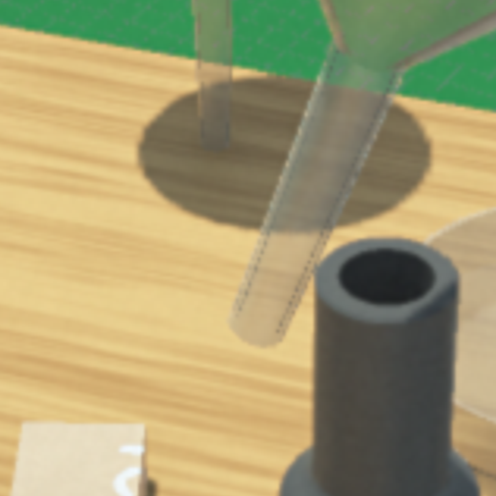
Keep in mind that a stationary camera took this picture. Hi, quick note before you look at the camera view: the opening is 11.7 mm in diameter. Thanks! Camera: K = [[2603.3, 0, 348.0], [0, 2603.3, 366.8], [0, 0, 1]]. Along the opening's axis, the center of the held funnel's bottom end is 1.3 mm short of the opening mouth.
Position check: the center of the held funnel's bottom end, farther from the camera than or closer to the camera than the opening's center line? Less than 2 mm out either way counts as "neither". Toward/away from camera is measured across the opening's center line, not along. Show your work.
Tip at [256, 327], opening at [386, 276]
Gap along the axis ≈ 1.3 mm
Pushed straight in, it lands at [256, 336]
Its miss has a component of 61.5 px closer to the camera
Scale that way ≈ 5.12 px/mm
Offset = 61.5 / 5.12 = 12.0 mm
Final answer: closer
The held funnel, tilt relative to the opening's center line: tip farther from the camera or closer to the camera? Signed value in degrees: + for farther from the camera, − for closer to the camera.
3
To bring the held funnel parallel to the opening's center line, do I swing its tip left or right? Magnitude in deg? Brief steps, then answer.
Tip at [256, 327]
30 mm back along its center line: [339, 126]
If it were straight, that would be at [254, 106]
The difference has a component of 85.6 px right
At about 9.26 px/mm, that's 85.6 / 9.26 = 9.2 mm
Its top leans asin(9.2 / 30) = 18° that way, so its tip points left
Final answer: right, 18 degrees
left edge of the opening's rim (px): [337, 276]
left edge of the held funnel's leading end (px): [228, 320]
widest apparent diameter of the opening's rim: 98 px
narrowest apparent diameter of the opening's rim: 58 px
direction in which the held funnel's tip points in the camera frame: [-0.32, 0.71, 0.62]
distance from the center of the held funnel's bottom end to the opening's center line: 19.4 mm
